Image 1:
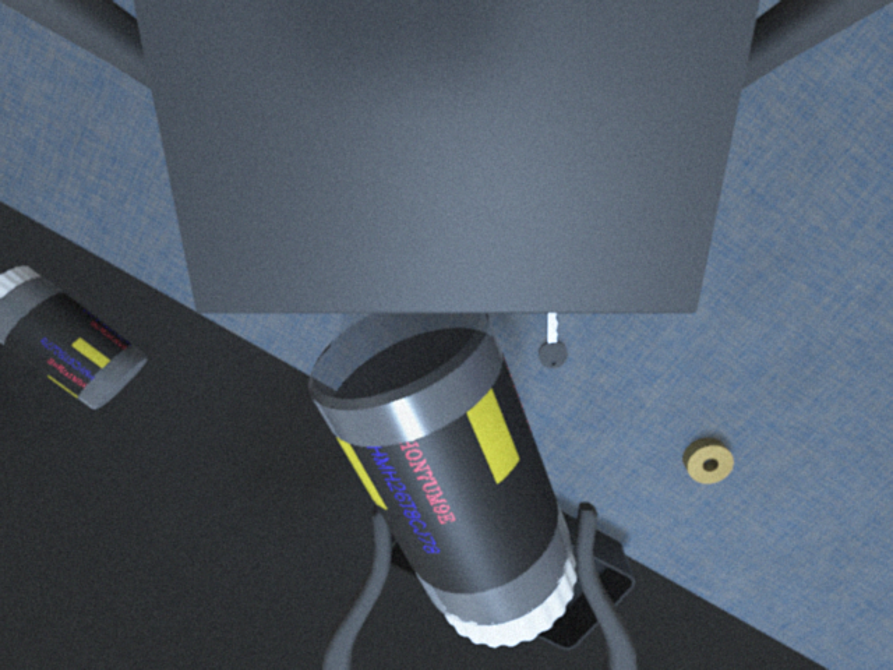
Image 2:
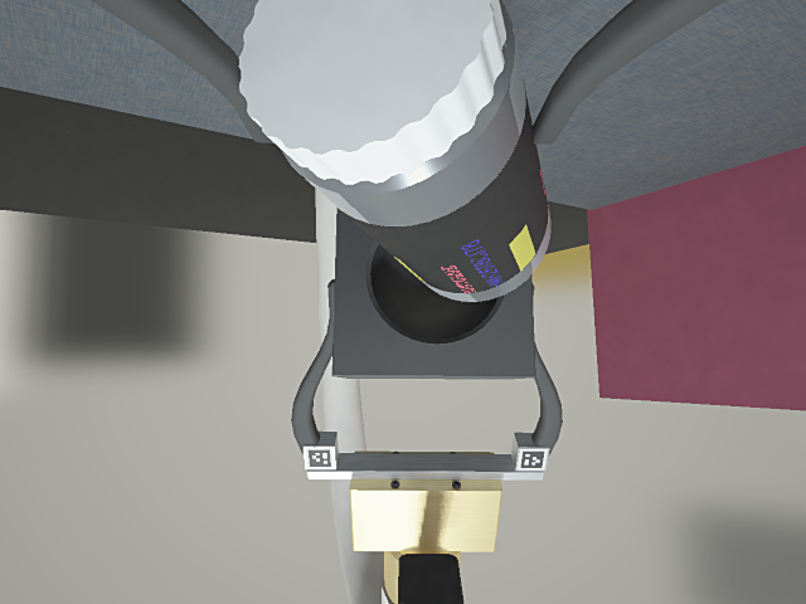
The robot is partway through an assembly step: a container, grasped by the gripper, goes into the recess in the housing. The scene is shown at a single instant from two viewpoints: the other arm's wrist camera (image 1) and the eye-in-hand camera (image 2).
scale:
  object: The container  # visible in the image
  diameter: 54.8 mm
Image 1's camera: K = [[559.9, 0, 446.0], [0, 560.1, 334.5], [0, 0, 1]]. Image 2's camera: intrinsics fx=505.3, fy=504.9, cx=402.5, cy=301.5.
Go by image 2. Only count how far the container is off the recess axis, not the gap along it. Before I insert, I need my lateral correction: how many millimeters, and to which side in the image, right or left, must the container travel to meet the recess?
13 mm, left
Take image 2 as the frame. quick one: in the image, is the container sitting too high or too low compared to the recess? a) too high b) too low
a
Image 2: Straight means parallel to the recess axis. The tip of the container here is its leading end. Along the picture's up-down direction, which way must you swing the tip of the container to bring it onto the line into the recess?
Upward
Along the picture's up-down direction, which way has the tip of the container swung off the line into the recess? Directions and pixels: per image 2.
Downward
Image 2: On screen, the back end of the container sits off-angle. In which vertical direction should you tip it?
Down
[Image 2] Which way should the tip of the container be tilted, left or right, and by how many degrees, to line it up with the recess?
Left, 20 degrees
